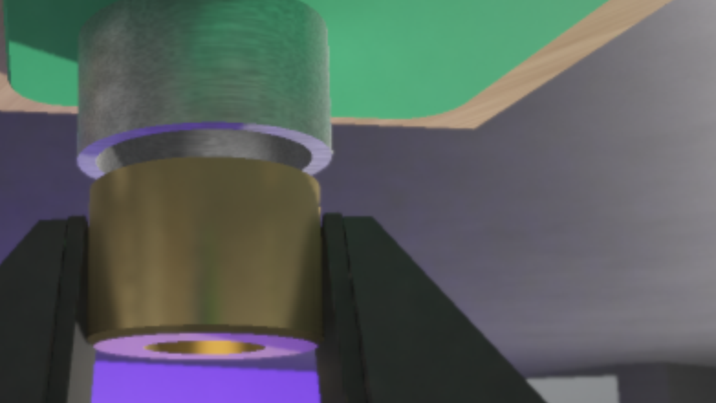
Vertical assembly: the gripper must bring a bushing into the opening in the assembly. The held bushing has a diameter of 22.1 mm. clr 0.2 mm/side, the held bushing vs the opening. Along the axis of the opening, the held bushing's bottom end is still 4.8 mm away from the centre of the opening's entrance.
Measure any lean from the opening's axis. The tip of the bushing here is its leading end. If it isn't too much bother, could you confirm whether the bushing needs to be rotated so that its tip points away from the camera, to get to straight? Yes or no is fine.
No

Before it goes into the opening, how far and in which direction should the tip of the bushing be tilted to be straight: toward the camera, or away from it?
2° toward the camera

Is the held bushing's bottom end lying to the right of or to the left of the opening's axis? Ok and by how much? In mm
0.0 mm

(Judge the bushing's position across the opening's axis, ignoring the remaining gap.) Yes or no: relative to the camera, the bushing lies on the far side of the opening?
No
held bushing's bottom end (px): [203, 193]
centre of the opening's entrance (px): [203, 163]
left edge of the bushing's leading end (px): [90, 194]
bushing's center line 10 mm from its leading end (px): [204, 294]
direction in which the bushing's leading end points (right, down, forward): [0.01, -0.98, 0.19]
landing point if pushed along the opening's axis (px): [202, 146]
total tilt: 2°
